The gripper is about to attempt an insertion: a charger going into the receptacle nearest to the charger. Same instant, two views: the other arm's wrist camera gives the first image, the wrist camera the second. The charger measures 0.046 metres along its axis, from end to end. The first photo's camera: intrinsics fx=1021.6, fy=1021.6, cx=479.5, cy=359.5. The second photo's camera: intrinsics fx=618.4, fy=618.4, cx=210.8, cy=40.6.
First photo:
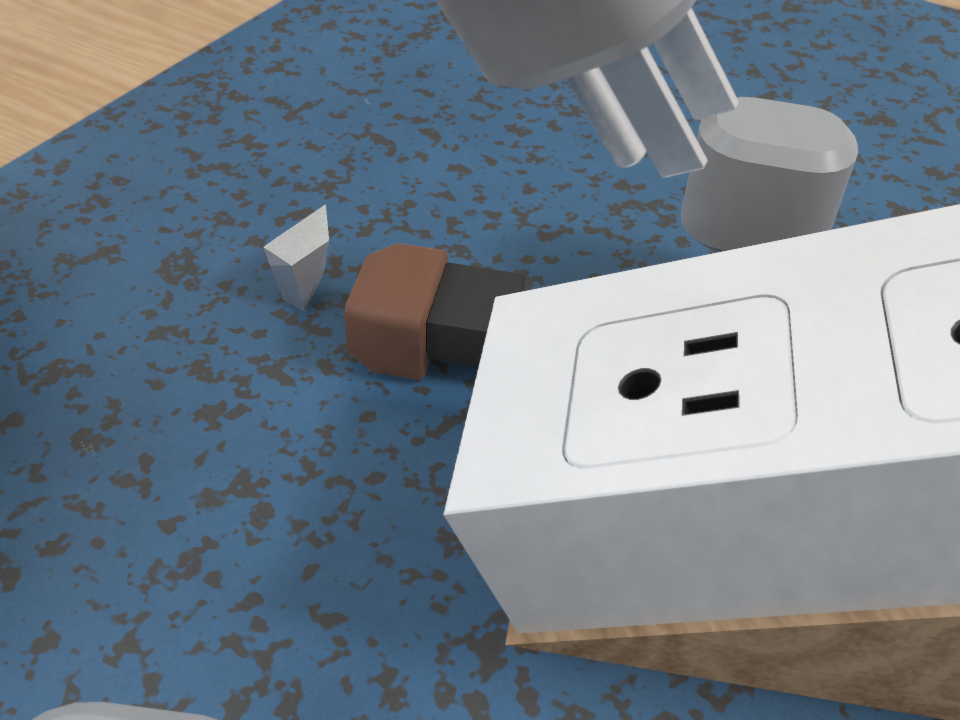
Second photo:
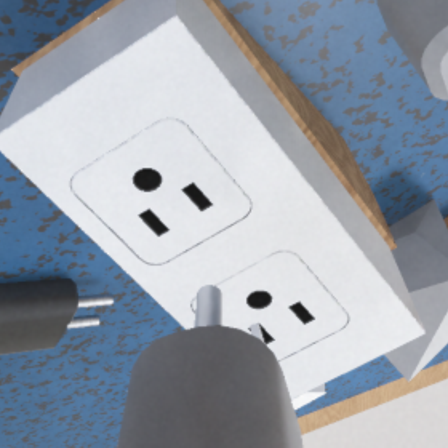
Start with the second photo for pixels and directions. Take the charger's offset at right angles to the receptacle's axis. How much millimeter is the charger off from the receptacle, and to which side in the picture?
11.0 mm to the right
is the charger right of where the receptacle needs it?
yes
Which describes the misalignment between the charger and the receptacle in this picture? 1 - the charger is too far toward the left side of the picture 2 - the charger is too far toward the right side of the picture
2
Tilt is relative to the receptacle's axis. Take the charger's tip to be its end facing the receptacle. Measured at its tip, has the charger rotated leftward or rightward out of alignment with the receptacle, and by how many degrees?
Rightward, 4°
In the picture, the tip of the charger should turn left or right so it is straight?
left
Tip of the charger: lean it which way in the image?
Left
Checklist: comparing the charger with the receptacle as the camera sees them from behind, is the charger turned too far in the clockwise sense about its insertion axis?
Yes
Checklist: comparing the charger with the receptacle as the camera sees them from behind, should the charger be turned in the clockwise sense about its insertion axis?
No
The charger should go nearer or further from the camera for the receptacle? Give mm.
Nearer, 1.5 mm.
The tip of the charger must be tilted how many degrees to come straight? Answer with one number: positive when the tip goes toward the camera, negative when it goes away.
+11°
